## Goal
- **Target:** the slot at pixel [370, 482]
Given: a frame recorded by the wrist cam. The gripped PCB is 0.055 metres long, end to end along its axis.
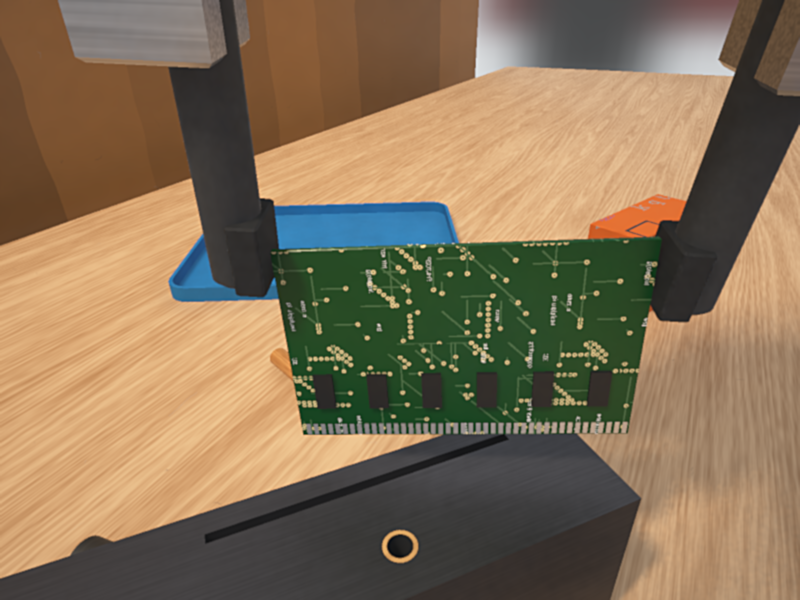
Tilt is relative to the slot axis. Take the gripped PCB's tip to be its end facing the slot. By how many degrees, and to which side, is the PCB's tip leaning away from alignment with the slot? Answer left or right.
2 degrees, right
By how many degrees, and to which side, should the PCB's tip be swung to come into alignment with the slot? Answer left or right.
2 degrees, left
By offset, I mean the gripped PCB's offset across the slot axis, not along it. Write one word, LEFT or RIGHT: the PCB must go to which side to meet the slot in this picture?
LEFT
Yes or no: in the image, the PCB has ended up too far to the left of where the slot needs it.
No
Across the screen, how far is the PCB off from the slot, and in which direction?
25 mm to the right
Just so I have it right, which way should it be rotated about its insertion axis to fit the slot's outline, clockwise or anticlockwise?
Anticlockwise
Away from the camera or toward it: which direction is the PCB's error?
Away from the camera.
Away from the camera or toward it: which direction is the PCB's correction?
Toward the camera.
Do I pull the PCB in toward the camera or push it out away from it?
Pull it in toward the camera, 5 mm.
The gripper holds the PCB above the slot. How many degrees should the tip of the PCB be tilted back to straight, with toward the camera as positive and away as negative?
-3°
